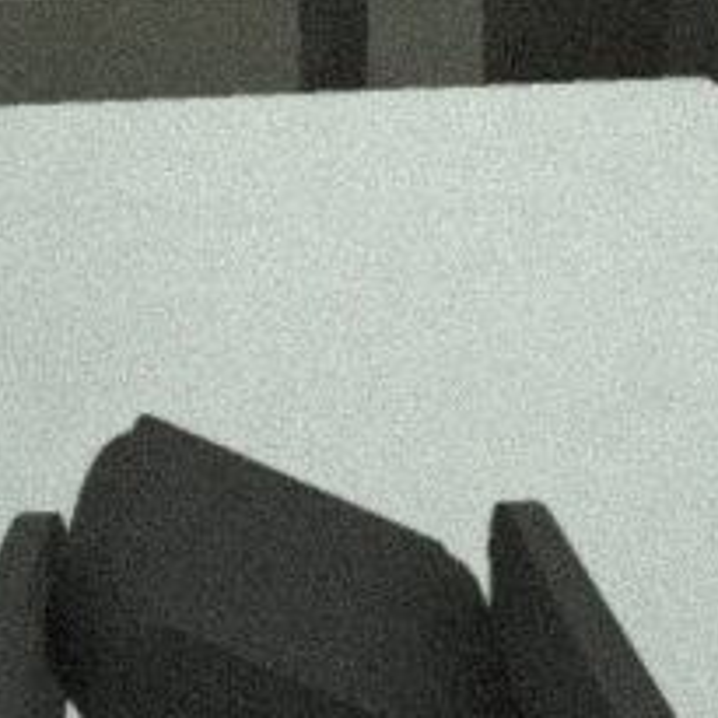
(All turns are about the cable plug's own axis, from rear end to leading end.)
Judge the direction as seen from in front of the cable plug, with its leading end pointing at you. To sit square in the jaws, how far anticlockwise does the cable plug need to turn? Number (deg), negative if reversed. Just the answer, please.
-25

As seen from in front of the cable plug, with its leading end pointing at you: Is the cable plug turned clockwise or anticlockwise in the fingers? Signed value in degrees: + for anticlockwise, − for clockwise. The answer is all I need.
25
